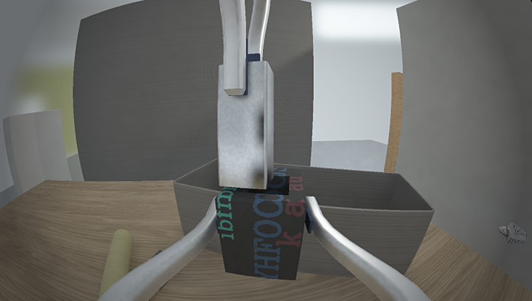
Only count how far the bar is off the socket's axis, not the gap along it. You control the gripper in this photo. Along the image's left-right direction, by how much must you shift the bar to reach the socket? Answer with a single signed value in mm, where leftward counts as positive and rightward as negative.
-7.9 mm

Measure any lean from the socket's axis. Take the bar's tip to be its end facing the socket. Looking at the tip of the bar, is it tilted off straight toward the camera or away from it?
Toward

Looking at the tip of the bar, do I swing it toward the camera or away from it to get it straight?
Away
